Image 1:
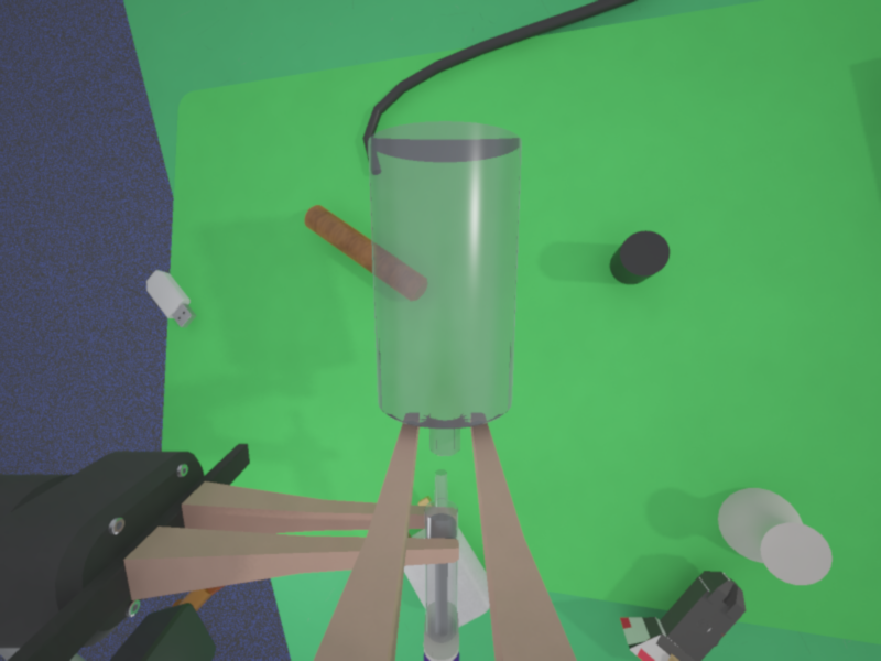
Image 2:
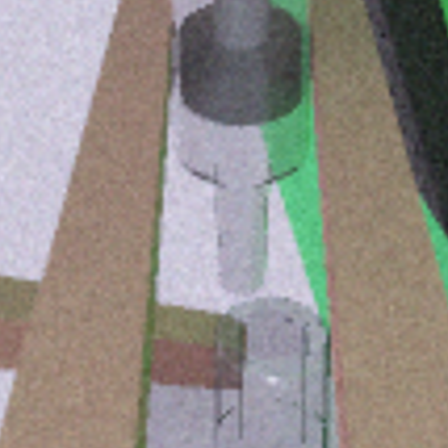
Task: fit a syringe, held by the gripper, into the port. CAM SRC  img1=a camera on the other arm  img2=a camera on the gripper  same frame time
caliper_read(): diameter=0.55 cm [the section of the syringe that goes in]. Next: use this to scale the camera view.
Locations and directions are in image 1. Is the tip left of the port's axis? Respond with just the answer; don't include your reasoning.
yes
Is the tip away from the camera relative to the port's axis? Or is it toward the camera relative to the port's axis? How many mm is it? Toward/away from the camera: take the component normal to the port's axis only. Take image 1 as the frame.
toward, 3.1 mm
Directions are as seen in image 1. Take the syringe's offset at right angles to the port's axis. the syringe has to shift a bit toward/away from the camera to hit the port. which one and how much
away, 3.1 mm
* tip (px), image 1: x=441, y=472
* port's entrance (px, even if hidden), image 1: x=445, y=448
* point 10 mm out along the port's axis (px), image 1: x=445, y=472
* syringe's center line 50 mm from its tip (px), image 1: x=441, y=583
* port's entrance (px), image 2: x=272, y=334
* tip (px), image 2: x=241, y=280
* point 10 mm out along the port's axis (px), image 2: x=273, y=254
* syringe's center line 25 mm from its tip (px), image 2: x=241, y=62
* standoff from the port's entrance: 8.1 mm
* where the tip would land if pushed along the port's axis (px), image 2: x=242, y=345
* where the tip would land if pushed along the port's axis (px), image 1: x=441, y=452
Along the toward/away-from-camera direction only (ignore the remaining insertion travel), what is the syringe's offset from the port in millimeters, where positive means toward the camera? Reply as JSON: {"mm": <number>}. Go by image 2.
{"mm": 1.5}
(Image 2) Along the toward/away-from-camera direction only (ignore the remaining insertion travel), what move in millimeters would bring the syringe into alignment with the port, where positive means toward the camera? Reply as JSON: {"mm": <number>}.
{"mm": -1.5}
